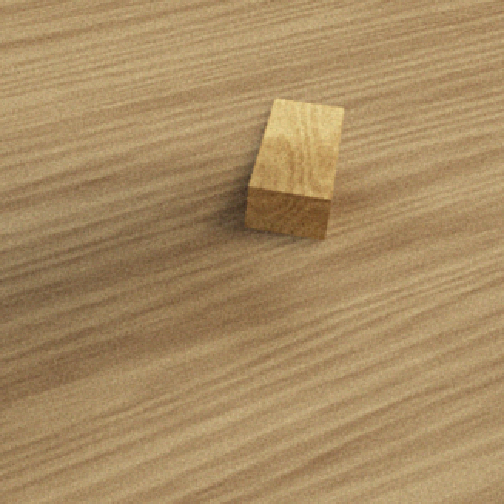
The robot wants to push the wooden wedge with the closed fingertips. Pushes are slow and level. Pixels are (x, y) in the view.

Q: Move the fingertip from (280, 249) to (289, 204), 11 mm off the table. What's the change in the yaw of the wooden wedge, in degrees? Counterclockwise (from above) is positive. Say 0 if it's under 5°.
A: 0

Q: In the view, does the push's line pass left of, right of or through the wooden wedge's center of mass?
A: Through it

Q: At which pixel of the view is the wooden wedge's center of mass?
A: (296, 169)

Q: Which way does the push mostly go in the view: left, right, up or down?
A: up
